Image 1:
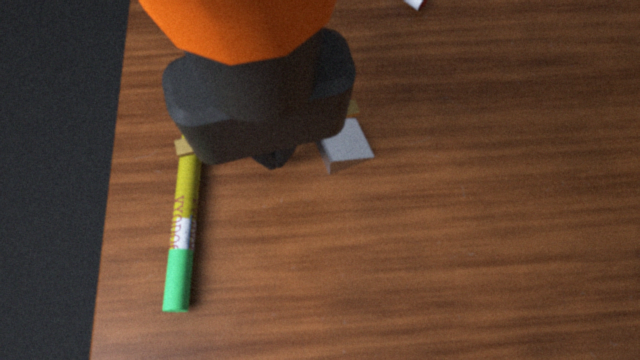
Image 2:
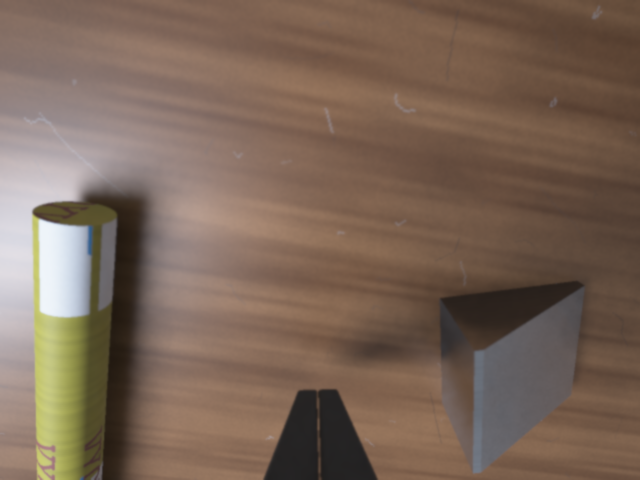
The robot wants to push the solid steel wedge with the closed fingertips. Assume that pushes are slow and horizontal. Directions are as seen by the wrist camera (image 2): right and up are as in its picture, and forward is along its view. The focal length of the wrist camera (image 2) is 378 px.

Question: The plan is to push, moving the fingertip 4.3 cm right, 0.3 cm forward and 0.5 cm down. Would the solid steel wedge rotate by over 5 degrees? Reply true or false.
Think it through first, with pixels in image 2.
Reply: The push goes from [317, 399] to [476, 412].
In image 2, it goes mostly right.
The center of mass is at [502, 366]. Projected to the push's height, it's at [510, 376].
The push's line passes below the center of mass.
Pushing right, below the center of mass, turns it counterclockwise.
Answer: true

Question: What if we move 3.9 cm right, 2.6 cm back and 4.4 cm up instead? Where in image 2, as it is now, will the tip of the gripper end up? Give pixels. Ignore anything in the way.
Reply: [517, 228]
